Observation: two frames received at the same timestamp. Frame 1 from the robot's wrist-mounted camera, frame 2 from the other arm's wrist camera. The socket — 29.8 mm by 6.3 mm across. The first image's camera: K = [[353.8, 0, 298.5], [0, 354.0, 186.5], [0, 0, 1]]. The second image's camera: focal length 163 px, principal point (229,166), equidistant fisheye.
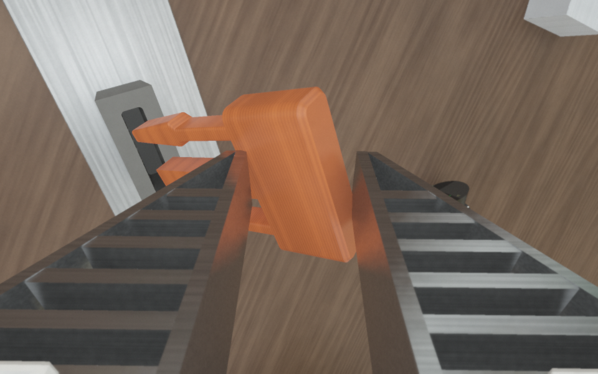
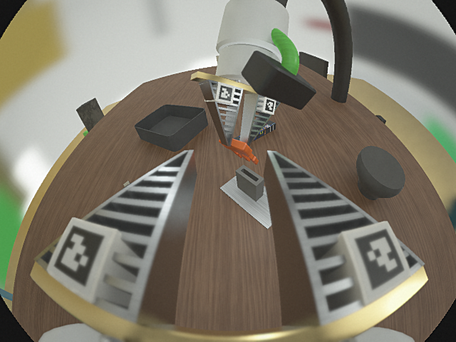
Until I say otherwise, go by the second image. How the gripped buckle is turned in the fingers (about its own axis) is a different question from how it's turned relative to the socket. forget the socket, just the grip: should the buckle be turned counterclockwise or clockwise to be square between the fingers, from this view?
clockwise
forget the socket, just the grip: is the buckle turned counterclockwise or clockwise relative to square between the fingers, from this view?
counterclockwise
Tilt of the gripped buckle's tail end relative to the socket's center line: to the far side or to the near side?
Near side
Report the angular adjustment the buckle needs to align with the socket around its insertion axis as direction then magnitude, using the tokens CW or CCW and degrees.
CW 9
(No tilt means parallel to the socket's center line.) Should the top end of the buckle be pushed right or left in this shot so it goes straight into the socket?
Right.
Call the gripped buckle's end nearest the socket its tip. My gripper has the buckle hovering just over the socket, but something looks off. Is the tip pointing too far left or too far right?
Too far right.
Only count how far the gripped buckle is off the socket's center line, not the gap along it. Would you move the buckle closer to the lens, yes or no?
No
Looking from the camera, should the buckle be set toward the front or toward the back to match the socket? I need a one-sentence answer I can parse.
It should be set toward the back.
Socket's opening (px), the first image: (150,154)
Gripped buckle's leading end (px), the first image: (169,173)
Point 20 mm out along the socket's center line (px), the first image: (158,170)
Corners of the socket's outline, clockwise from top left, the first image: (120,112), (141,106), (177,191), (158,198)
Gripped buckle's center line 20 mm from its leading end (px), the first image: (228,176)
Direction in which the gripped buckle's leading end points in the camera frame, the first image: [-0.83, -0.06, 0.55]
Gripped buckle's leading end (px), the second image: (248,159)
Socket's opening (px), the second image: (249,174)
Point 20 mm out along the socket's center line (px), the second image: (249,164)
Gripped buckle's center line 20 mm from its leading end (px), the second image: (242,152)
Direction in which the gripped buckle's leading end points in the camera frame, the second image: [0.47, 0.33, 0.82]
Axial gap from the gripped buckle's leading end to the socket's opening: 32 mm
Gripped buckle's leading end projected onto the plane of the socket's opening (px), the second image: (249,176)
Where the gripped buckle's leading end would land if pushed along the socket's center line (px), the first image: (153,146)
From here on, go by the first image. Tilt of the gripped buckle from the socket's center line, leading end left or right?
Left
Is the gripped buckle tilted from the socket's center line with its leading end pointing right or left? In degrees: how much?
29 deg left
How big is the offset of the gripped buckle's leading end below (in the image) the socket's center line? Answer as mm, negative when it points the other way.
-2
